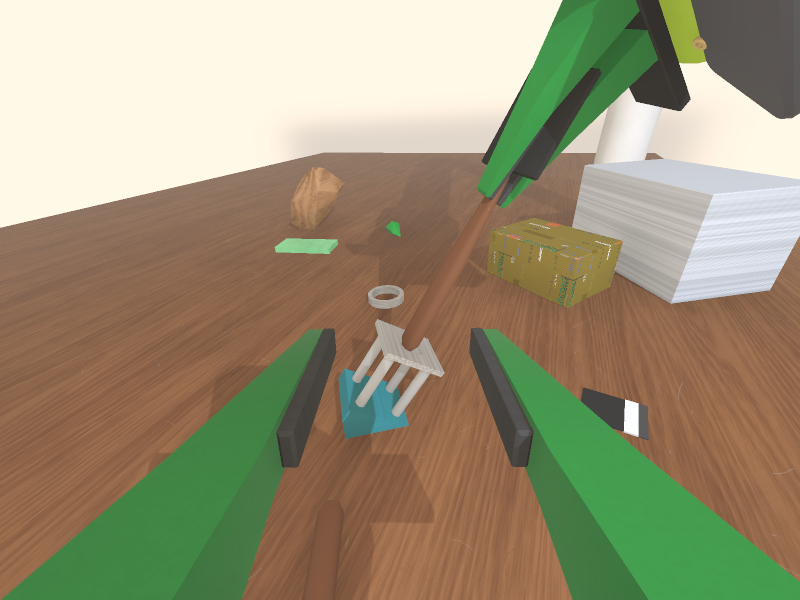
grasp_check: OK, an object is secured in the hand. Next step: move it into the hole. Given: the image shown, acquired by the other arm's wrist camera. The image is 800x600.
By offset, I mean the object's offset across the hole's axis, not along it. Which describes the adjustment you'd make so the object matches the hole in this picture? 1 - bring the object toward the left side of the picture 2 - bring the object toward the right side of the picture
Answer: 2

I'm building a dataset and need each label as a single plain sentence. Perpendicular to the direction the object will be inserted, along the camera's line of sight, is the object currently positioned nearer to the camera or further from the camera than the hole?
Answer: It is positioned nearer to the camera.

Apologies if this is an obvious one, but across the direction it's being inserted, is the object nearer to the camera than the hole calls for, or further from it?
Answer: nearer

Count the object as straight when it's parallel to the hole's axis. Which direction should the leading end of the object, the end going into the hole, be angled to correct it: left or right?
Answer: left

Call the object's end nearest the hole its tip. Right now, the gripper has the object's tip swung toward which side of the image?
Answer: Right

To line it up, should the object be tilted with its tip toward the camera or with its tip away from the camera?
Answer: Tilt it 2° with its tip away from the camera.

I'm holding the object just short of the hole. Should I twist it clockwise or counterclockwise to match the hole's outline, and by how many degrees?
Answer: Clockwise, 17 degrees.

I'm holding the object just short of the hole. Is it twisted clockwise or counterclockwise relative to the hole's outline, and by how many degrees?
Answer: Counterclockwise, 17 degrees.

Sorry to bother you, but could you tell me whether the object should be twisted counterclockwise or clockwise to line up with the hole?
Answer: Clockwise
